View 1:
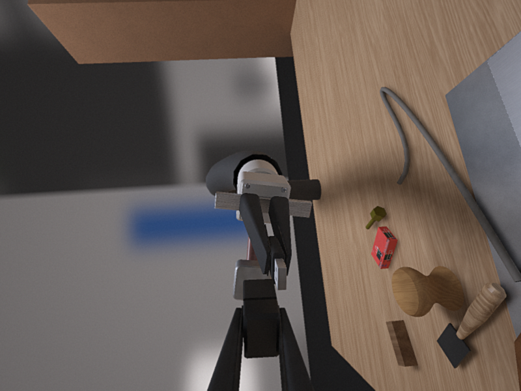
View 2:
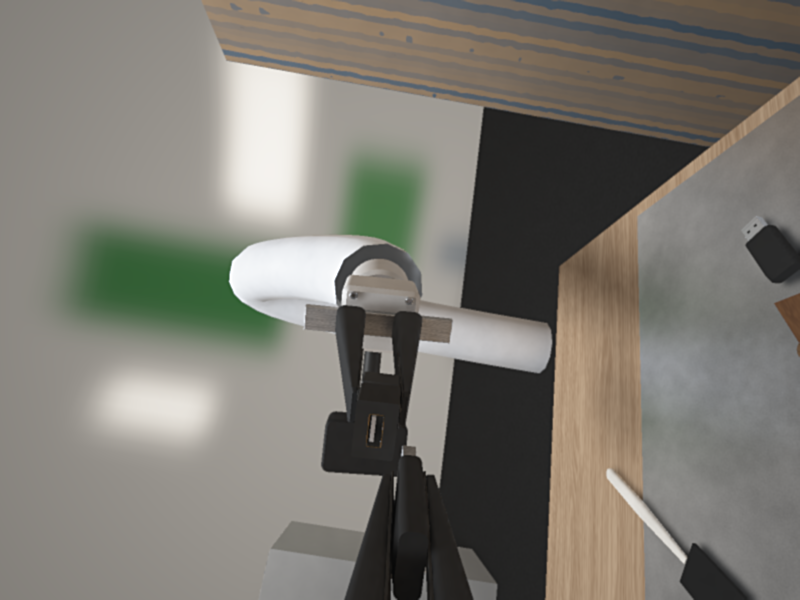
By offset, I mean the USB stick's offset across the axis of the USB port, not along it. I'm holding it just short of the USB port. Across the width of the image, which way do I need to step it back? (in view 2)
To the left.

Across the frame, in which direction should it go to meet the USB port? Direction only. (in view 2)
left

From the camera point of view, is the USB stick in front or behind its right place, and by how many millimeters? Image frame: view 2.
Behind, 9 mm

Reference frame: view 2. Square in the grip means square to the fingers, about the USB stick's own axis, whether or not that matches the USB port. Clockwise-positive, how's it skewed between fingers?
+7°

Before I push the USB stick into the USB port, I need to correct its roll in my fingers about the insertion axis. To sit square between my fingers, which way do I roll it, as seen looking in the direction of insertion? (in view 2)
Counterclockwise

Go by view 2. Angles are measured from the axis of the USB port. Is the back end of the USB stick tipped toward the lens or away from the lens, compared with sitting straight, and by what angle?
Toward the lens, 9°

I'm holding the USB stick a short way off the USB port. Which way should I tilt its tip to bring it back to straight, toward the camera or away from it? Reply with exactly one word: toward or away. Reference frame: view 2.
toward

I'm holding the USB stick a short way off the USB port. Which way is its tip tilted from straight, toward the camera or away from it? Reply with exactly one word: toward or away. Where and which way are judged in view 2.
away
